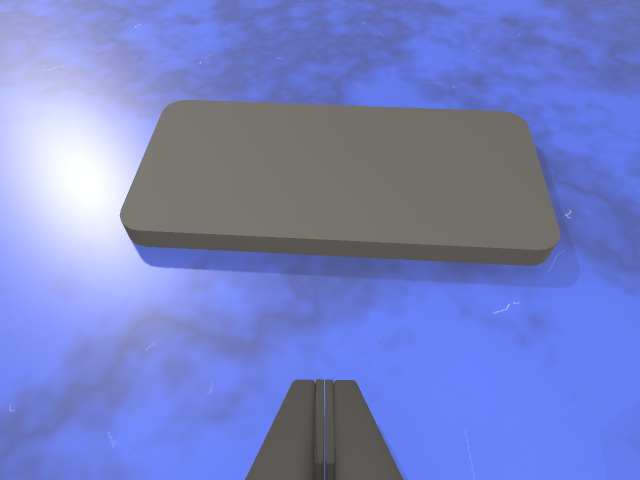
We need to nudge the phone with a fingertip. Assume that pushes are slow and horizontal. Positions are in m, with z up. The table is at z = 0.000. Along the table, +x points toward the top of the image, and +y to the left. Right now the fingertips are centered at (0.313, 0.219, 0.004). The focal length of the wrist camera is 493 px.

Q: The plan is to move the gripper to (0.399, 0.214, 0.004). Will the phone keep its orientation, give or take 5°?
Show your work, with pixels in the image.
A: The push goes from (324, 395) to (337, 162).
In the image, it goes mostly up.
The center of mass is at (338, 173).
The push's line passes through the center of mass.
Pushing up, through the center of mass, slides it with almost no turn.
Answer: Yes

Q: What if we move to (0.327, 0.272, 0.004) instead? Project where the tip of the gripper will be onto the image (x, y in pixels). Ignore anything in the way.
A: (130, 343)
